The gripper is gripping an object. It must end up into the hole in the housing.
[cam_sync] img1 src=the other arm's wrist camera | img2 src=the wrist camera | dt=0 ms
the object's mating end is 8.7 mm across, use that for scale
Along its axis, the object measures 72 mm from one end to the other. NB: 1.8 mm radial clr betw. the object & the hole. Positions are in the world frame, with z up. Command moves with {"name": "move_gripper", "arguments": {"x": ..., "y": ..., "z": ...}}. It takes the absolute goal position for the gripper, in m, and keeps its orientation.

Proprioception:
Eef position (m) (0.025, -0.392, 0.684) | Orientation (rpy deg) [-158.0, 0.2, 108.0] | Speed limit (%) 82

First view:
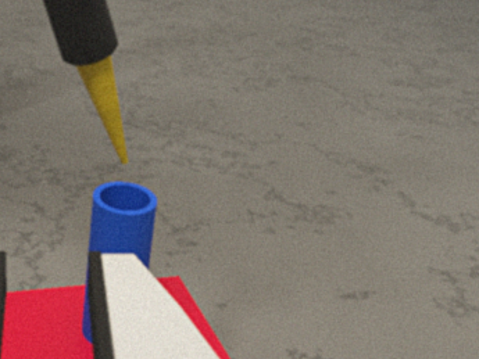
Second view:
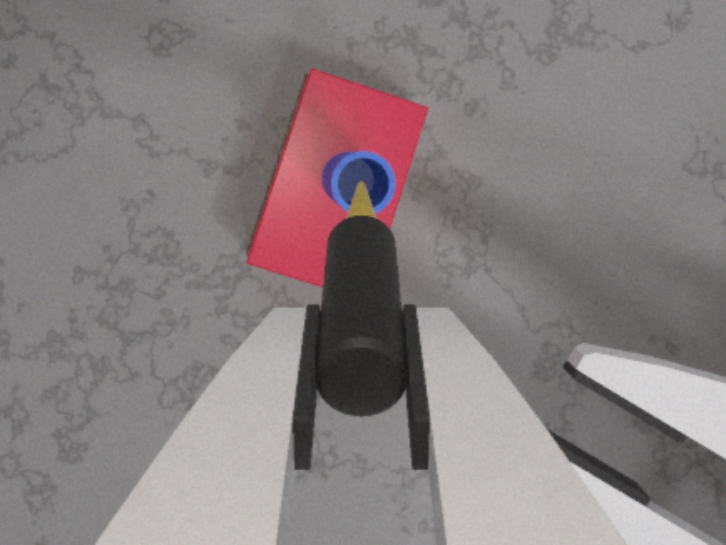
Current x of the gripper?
0.025

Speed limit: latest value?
82%

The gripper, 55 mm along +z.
{"name": "move_gripper", "arguments": {"x": 0.025, "y": -0.392, "z": 0.739}}
